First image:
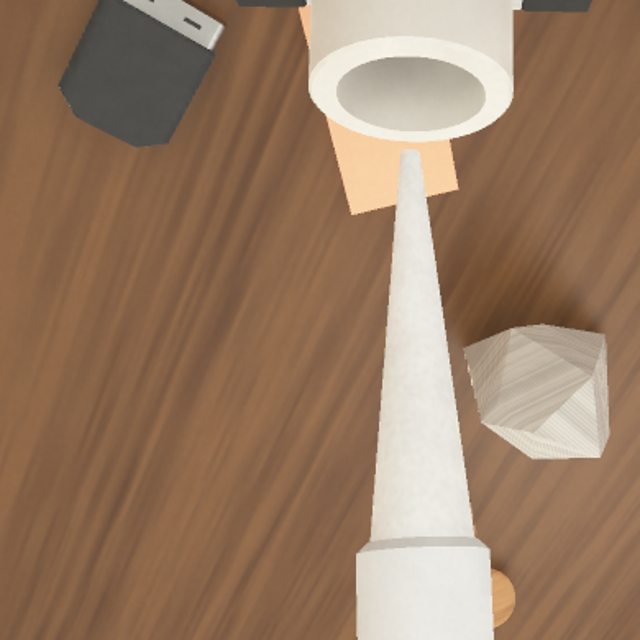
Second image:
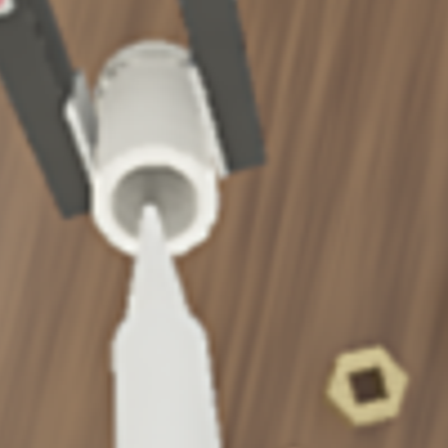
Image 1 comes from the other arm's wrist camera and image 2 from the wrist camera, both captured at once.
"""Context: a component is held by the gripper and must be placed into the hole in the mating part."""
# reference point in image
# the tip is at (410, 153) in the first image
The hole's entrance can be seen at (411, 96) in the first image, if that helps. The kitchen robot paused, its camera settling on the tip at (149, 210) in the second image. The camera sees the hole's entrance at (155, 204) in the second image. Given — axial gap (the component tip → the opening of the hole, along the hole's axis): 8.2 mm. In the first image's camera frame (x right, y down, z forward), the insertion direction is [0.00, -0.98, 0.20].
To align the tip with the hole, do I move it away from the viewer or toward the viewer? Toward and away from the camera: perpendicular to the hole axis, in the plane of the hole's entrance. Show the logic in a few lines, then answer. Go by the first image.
The first image: tip at (410, 153), hole at (411, 96)
The second image: tip at (149, 210), hole at (155, 204)
Let g be the gap along the axis, d the offset away from the first image's camera, and s the offset to the right in the first image
s ≈ -0.1 mm
In the first image it looks 5.6 mm out along the axis: 0.88 g + 0.48 d = 5.6
In the second image it looks 1.1 mm out along the axis: 0.47 g + 0.85 d - 0.24 s = 1.1
Solving: g = 8.1 mm, d = -3.2 mm
Answer: Away
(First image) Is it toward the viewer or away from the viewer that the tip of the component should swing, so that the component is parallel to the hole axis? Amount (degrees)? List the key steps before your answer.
Tip at (410, 153)
30 mm back along its center line: (419, 438)
If it were straight, that would be at (407, 439)
The difference has a component of 0.4 px toward the viewer
At about 1.85 px/mm, that's 0.4 / 1.85 = 0.2 mm
Its rear end leans asin(0.2 / 30) = 0° that way
Answer: 0°
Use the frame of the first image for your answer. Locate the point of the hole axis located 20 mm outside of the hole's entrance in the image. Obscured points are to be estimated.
(409, 273)
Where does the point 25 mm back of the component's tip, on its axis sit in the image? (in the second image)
(155, 286)
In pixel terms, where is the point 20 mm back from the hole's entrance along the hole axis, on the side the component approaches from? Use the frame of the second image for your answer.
(155, 262)
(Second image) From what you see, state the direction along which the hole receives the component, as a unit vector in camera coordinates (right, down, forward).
[-0.02, -0.61, 0.79]
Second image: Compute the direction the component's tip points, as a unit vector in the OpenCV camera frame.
[-0.06, -0.60, 0.80]
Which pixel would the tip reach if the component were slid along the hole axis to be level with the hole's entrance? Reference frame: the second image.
(149, 188)
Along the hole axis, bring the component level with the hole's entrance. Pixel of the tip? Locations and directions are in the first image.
(410, 81)
